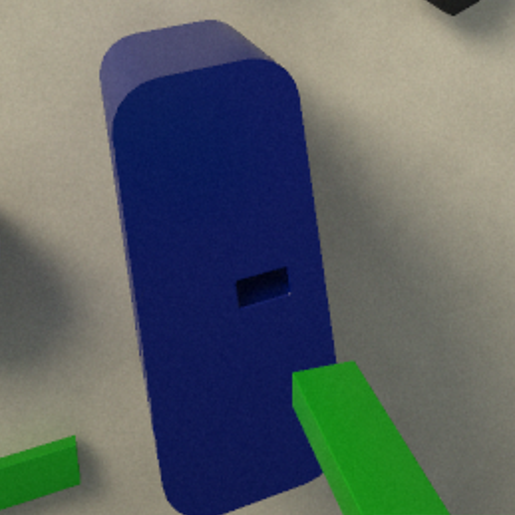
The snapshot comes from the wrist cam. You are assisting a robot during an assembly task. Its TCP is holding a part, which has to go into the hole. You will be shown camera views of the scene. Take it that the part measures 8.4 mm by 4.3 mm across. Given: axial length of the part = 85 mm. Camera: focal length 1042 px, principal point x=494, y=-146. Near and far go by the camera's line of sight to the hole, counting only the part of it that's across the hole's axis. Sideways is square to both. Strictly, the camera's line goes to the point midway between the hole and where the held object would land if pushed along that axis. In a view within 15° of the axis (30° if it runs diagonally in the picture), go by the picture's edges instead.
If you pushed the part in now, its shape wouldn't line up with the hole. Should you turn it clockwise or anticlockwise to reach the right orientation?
Turn it anticlockwise.

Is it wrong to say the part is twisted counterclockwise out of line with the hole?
Yes

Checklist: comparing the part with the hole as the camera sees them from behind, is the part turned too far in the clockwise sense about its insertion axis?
Yes

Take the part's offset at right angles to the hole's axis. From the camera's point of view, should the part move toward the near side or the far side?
Toward the far side.

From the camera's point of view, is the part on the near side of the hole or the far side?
The near side.

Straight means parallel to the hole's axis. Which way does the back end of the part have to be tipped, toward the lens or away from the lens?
Toward the lens
